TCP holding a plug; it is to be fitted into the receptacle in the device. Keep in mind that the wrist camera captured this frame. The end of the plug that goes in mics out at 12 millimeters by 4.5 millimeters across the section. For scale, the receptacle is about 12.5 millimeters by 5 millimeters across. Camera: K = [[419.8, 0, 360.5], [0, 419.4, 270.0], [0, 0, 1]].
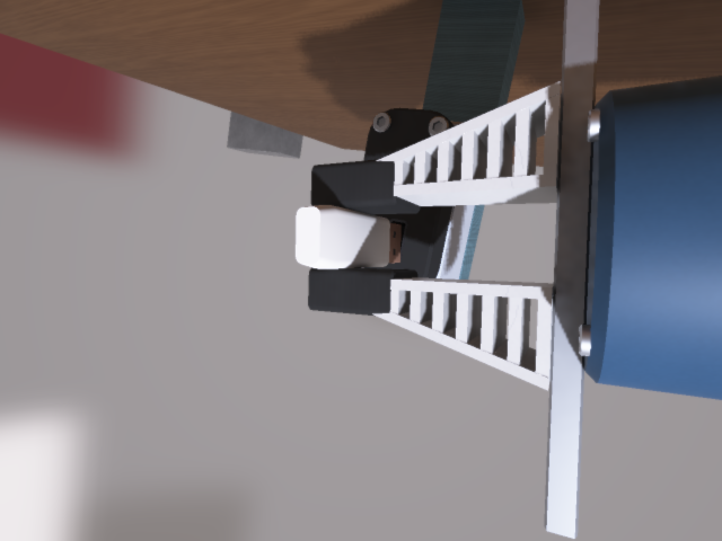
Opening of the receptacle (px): [395, 240]
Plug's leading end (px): [394, 243]
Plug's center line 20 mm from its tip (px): [367, 241]
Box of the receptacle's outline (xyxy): [385, 220, 405, 260]
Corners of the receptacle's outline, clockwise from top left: [391, 220], [405, 223], [398, 260], [385, 257]
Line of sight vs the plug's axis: 21.8 degrees
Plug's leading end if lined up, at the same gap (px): [387, 240]
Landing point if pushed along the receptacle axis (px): [401, 243]
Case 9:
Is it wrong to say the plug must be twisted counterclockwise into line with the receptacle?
Yes
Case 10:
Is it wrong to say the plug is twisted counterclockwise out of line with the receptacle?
No
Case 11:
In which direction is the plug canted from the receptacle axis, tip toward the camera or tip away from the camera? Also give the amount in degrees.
0.9 degrees toward
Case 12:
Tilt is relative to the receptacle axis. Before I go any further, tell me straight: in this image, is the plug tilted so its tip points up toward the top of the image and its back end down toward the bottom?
No
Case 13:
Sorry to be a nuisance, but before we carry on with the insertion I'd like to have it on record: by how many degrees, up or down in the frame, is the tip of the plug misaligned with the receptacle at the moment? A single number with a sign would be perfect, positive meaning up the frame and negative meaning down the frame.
-2.7°
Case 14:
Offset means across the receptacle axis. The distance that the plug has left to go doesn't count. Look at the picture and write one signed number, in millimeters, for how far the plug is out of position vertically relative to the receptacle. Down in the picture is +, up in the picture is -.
+1 mm
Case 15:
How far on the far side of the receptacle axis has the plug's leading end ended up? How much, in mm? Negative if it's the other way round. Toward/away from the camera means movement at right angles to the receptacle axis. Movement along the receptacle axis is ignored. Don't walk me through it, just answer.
-2
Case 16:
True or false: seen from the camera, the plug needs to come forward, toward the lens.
False
